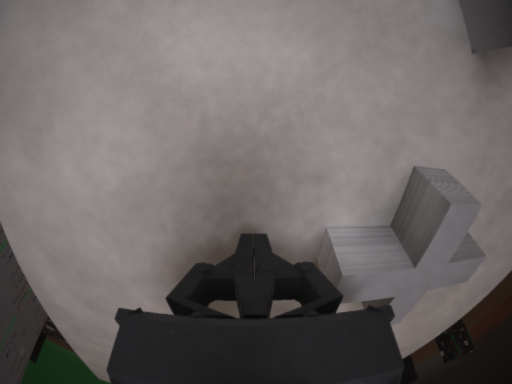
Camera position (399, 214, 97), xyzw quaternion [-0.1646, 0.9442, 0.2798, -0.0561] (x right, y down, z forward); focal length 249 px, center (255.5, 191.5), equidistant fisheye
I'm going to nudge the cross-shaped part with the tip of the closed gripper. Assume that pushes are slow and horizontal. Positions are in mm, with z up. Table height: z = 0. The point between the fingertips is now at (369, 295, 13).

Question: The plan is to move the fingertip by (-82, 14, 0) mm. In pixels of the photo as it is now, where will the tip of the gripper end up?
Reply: (366, 285)

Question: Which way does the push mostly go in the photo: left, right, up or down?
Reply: right

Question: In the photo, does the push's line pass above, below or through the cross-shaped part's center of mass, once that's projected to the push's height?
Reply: Below it

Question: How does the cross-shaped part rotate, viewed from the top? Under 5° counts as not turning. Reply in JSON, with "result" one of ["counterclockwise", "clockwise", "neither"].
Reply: {"result": "counterclockwise"}

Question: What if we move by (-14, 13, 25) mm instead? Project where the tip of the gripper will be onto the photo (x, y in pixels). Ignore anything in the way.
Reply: (273, 308)

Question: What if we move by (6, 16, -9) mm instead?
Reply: (232, 249)

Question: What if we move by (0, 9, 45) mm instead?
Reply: (246, 340)
